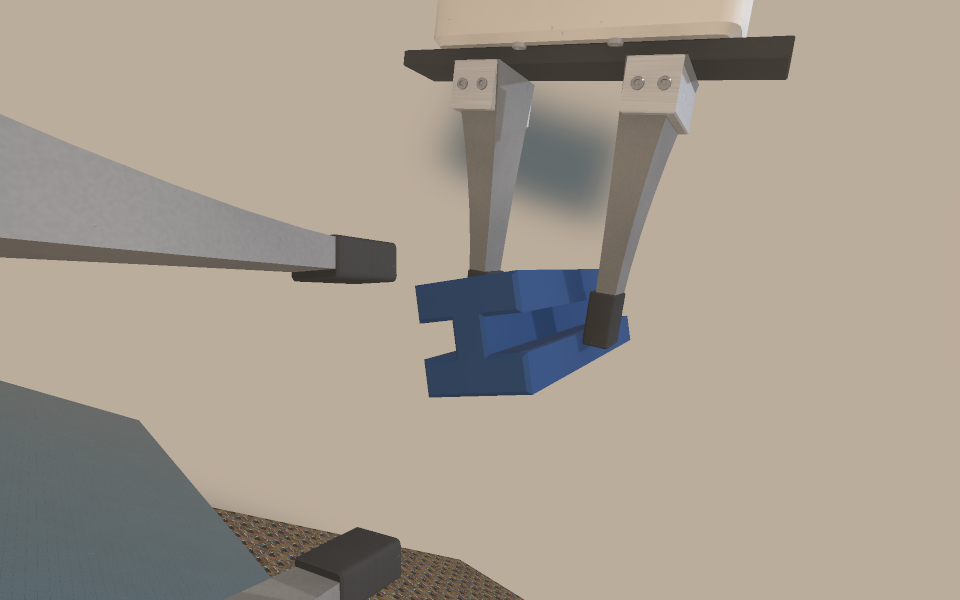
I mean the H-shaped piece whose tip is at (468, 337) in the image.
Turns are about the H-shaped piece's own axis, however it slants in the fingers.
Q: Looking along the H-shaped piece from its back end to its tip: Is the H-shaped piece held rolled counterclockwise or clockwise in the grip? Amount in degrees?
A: Clockwise, 17.0°
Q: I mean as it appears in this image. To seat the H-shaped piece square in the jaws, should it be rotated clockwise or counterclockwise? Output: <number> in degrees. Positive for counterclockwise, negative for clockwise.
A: -17.0
